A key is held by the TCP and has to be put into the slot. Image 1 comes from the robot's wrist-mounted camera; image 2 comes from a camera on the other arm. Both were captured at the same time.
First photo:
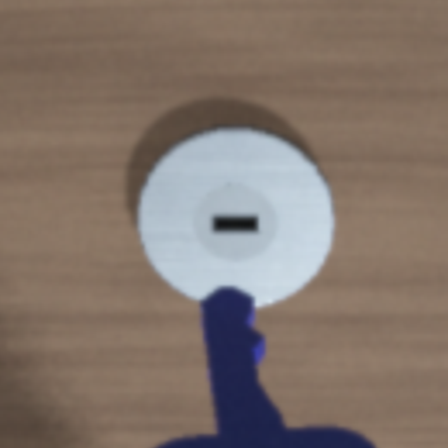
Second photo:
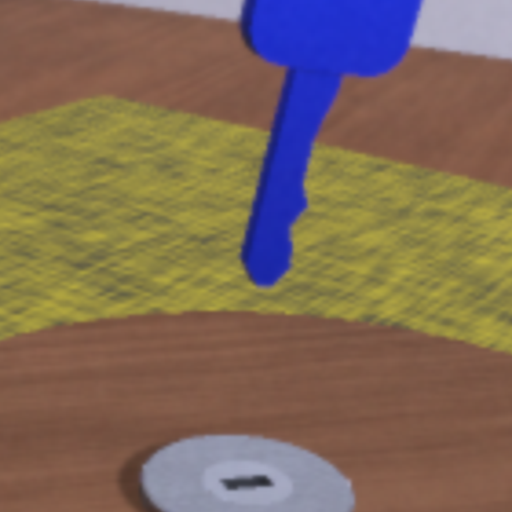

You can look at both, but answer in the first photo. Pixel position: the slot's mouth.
(235, 223)
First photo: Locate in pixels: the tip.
(226, 295)
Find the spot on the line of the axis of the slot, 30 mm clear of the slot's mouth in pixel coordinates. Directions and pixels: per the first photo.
(226, 326)
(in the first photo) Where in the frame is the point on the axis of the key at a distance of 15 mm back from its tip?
(238, 363)
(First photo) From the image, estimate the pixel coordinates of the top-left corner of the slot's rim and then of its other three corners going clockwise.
(211, 214), (259, 214), (259, 232), (211, 232)
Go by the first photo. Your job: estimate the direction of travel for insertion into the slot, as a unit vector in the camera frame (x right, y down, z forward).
[0.00, -0.47, 0.88]
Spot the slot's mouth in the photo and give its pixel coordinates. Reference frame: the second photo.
(247, 482)
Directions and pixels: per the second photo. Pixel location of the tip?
(260, 283)
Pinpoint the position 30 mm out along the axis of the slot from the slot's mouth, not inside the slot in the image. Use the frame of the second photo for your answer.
(272, 284)
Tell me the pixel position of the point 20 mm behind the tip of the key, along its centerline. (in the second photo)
(297, 139)
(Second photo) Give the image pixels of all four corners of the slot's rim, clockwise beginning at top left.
(219, 479), (266, 475), (275, 485), (227, 490)
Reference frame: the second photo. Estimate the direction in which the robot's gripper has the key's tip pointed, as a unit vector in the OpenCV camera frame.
[-0.18, 0.89, 0.41]
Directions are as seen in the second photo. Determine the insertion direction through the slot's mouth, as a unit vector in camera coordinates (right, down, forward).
[-0.04, 0.89, 0.45]
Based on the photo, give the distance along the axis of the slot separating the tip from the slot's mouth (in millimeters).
28.7
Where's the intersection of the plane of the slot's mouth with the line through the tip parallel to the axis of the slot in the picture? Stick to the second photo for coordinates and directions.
(237, 470)
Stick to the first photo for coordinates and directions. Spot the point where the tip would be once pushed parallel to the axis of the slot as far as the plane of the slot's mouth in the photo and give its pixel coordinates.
(235, 201)
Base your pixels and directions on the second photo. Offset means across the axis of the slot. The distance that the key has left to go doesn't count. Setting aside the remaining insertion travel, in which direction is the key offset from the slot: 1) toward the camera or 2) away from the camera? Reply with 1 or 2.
2
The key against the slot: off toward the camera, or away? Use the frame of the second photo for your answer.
away
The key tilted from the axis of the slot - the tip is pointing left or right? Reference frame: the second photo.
left
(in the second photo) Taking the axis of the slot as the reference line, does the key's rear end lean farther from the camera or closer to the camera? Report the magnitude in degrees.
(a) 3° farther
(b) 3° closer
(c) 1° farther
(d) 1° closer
a
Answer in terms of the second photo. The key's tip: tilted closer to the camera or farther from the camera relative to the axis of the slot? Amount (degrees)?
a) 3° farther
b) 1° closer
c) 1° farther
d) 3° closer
d
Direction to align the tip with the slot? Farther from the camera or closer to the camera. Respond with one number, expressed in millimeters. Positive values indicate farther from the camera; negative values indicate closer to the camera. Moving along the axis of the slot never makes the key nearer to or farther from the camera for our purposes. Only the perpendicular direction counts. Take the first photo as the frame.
3.7
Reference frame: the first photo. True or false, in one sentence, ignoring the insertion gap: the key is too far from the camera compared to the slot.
False, it is not too far from the camera.
